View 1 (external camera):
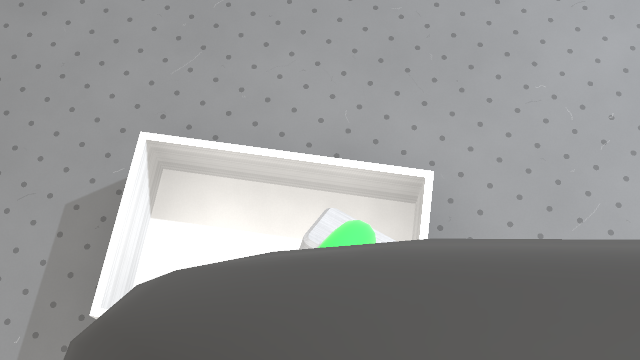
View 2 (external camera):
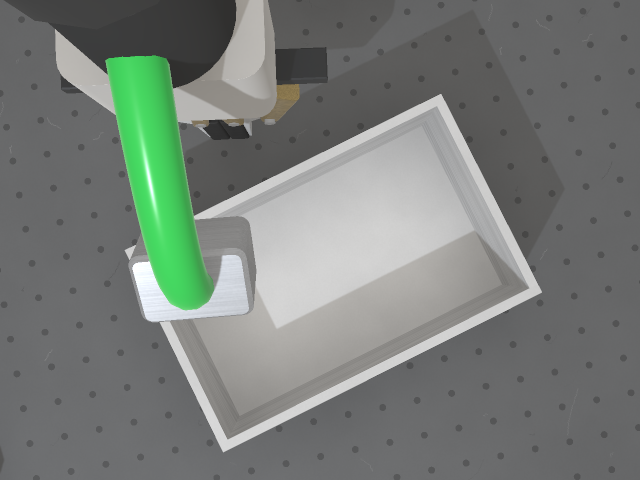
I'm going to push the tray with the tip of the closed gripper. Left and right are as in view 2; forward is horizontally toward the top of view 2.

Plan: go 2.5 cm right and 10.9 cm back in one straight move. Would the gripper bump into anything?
Yes.
